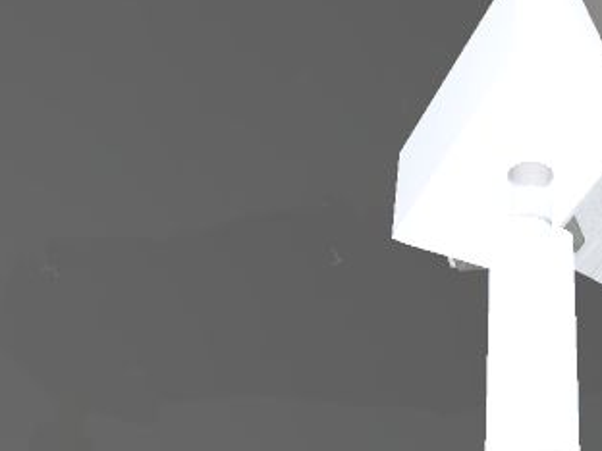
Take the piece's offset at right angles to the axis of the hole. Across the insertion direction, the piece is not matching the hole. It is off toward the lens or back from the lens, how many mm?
Back from the lens, 1.8 mm.

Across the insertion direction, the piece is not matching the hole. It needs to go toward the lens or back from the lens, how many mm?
Toward the lens, 1.8 mm.
